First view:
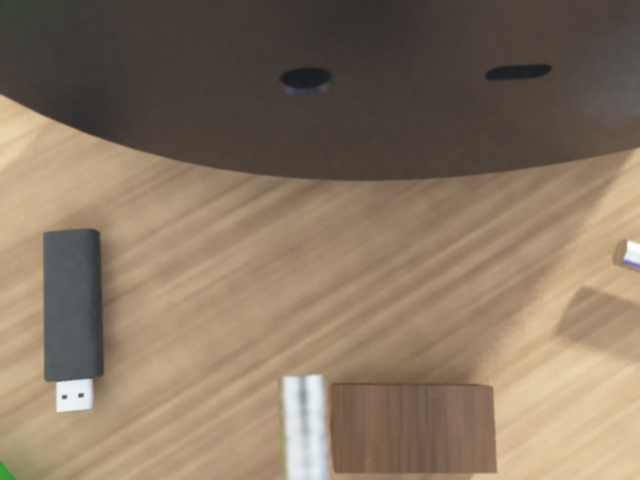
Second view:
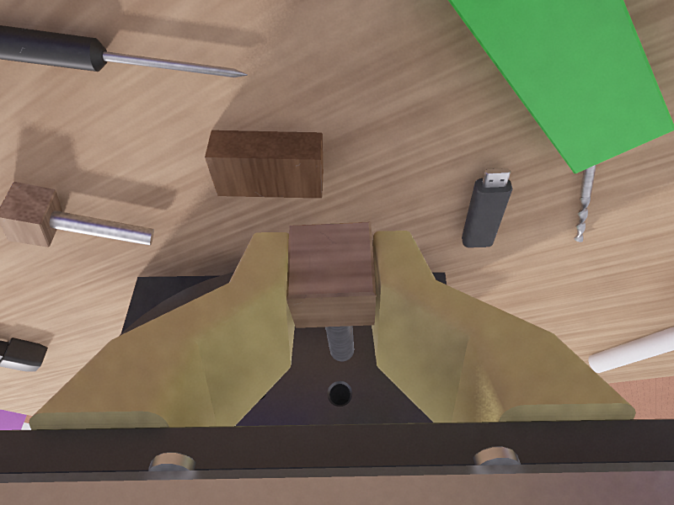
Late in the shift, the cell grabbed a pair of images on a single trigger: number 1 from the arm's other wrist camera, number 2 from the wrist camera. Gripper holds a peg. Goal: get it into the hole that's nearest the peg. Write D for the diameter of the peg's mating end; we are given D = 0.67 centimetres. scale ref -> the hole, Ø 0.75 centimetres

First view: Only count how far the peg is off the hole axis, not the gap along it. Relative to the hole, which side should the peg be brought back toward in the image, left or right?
Right
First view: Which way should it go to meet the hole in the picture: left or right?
Right
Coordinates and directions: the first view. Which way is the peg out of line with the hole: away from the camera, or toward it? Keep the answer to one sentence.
It is out of line away from the camera.
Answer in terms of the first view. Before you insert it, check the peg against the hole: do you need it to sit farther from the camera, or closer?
Closer
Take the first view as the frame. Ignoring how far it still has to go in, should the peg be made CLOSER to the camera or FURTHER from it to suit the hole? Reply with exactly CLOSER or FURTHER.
CLOSER
